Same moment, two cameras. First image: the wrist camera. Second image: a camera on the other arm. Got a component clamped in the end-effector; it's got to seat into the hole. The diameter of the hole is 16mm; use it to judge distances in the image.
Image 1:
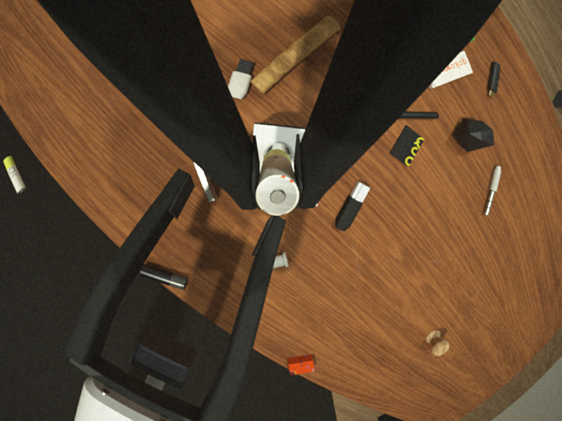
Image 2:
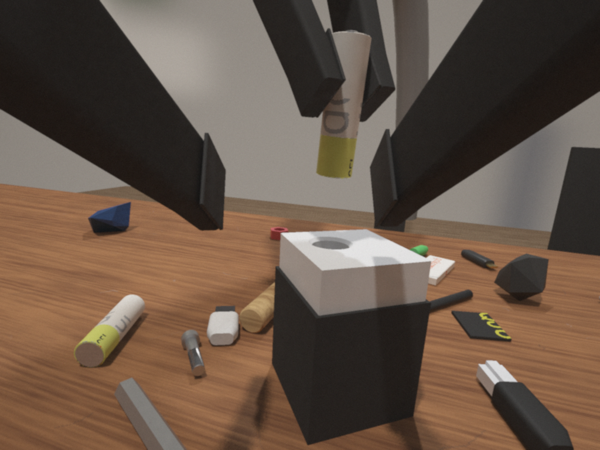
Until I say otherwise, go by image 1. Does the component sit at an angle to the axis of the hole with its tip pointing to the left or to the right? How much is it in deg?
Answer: 0°
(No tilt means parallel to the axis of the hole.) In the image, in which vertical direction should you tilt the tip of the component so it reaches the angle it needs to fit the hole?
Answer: Down
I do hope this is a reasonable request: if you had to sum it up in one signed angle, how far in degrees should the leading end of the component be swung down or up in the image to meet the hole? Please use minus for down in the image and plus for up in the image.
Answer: -6°
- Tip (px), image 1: (276, 162)
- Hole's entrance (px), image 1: (278, 156)
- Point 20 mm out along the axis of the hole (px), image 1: (279, 160)
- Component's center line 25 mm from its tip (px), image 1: (277, 175)
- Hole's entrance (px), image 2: (330, 242)
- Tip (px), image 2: (333, 175)
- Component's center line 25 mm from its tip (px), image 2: (341, 109)
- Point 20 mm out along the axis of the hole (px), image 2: (334, 196)
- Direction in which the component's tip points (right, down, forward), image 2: [-0.09, 0.94, 0.32]
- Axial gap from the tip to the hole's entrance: 28.5 mm
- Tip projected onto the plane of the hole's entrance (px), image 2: (328, 243)
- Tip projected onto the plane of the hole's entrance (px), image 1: (276, 156)
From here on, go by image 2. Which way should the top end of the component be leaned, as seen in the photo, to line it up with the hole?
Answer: Left
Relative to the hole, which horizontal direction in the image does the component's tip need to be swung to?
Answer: Right
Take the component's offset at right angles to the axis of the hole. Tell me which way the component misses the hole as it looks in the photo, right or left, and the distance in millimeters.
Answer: Left, 0.9 millimeters
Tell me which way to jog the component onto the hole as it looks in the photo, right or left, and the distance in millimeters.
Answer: Right, 0.9 millimeters
